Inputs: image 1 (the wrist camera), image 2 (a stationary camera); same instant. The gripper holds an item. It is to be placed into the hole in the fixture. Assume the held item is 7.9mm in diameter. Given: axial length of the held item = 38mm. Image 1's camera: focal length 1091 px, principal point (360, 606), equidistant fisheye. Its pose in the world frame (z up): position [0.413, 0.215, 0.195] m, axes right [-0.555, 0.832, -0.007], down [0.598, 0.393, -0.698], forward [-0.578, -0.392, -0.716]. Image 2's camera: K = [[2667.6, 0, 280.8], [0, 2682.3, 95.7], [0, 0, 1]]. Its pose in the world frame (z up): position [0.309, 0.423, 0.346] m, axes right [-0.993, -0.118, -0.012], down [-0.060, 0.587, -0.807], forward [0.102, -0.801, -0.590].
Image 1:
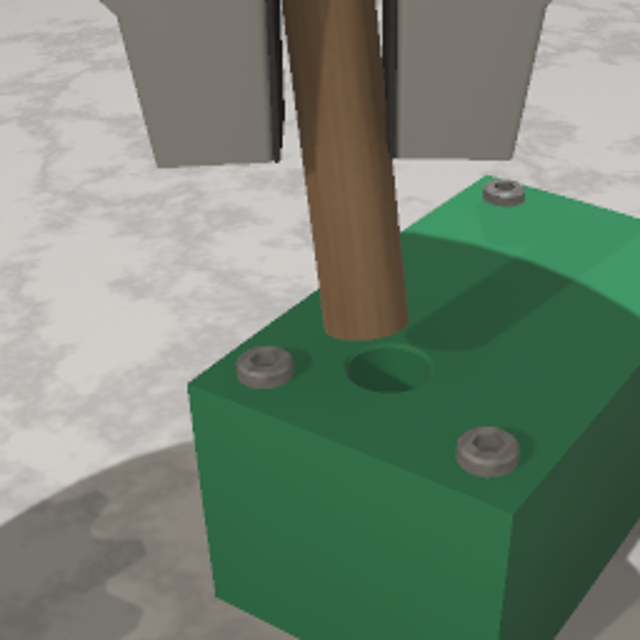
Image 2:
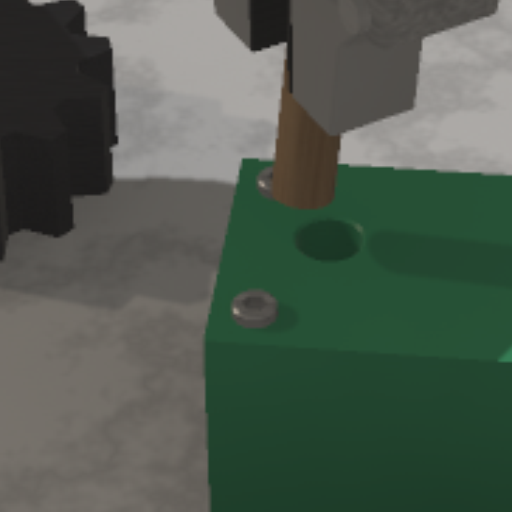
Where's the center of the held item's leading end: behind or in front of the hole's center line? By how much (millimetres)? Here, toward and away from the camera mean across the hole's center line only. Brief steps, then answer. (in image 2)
Image 2: bottom at (302, 193), hole at (329, 238)
Image 1: bottom at (366, 324), hole at (389, 366)
Let g be the gap along the axis, d the offset away from image 2's camera, and s the offset to the right in image 2
s ≈ -3.3 mm
In image 2 it looks 5.5 mm out along the axis: 0.77 g + 0.63 d = 5.5
In image 1 it looks -2.1 mm across the axis (right is positive): -0.9 d + 0.44 s = -2.1
Solving: g = 6.6 mm, d = 0.7 mm
Answer: behind, 0.7 mm

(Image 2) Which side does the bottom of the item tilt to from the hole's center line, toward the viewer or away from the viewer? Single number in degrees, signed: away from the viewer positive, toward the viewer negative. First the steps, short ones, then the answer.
If it were straight, the item would be seen about 52° from end-on
It's seen about 62° from end-on
Its back end leans 62 - 52 = 10° away from the viewer, so its bottom points toward the viewer
Answer: -10

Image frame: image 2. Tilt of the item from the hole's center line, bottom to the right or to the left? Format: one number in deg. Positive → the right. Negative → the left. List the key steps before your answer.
Bottom at (302, 193)
10 mm back along its center line: (310, 121)
If it were straight, that would be at (301, 128)
The difference has a component of 8.7 px to the right
At about 8.22 px/mm, that's 8.7 / 8.22 = 1.1 mm
Its back end leans asin(1.1 / 10) = 6° that way, so its bottom points to the left
Answer: -6

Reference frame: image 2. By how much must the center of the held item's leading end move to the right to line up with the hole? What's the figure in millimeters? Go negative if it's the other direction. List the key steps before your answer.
Bottom at (302, 193), hole at (329, 238)
Gap along the axis ≈ 6.5 mm
Pushed straight in, it lands at (302, 234)
Its miss has a component of 26.8 px to the left
Scale that way ≈ 8.01 px/mm
Offset = 26.8 / 8.01 = 3.3 mm
Answer: 3.3
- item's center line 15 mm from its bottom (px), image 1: (348, 168)
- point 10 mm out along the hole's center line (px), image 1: (390, 278)
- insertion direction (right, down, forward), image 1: [0.01, 0.70, 0.72]
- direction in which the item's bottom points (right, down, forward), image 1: [0.11, 0.81, 0.58]
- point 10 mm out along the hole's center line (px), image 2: (329, 174)
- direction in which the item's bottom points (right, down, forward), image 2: [-0.09, 0.89, 0.44]
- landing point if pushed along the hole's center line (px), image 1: (366, 381)

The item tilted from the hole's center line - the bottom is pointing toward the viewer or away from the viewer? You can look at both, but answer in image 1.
toward

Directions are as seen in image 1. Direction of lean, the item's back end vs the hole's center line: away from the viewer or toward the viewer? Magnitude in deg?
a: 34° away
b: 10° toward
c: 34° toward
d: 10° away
d
